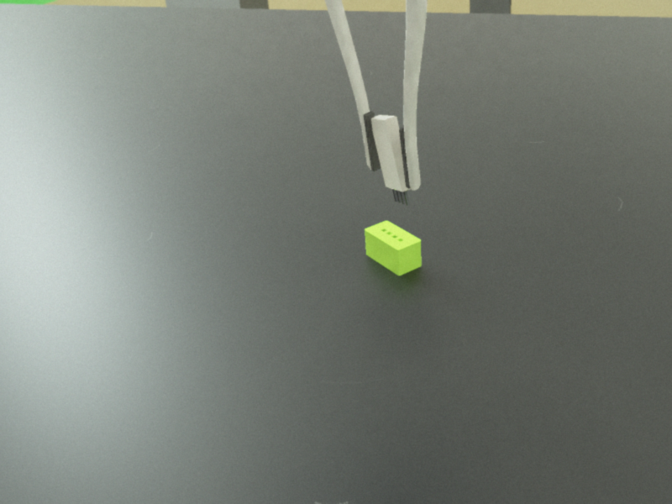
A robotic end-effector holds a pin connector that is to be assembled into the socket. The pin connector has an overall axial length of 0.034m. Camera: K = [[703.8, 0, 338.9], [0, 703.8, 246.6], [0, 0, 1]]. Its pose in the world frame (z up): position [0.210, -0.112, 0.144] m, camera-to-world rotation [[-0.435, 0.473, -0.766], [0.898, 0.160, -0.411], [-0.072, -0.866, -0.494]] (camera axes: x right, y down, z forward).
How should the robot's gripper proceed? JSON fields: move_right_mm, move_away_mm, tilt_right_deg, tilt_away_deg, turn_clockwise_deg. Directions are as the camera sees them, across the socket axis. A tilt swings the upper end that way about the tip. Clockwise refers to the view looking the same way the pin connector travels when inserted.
{"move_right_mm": -4.4, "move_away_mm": -3.3, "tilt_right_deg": 11, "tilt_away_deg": -12, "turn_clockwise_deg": -12}

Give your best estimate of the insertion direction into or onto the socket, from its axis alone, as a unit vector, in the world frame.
[0.00, 0.00, -1.00]

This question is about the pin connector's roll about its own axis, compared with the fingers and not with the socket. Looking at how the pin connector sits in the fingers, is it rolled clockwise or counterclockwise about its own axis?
Clockwise

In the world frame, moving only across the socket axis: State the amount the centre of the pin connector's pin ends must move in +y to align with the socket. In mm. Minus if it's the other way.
-2.8

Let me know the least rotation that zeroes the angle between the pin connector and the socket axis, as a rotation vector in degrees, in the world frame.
[-14, 6, 0]

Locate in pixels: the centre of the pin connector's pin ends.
(402, 203)

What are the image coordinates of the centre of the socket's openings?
(392, 234)

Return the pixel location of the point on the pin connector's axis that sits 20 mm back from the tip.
(390, 153)

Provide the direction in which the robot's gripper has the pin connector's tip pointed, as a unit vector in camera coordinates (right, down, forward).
[0.24, 0.93, 0.29]

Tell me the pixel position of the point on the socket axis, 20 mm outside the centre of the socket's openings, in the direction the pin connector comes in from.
(390, 188)

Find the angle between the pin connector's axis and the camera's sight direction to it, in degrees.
75

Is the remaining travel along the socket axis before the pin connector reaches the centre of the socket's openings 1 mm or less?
No

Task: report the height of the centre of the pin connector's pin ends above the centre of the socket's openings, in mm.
11.9

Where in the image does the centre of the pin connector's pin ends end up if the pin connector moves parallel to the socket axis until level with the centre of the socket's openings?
(403, 230)
